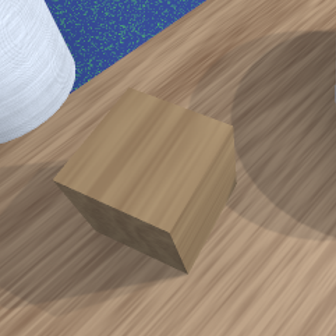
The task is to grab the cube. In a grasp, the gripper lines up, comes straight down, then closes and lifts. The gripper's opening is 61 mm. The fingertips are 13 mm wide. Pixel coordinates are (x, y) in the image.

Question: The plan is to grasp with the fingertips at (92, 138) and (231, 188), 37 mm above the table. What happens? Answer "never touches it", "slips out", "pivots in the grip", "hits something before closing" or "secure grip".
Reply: secure grip
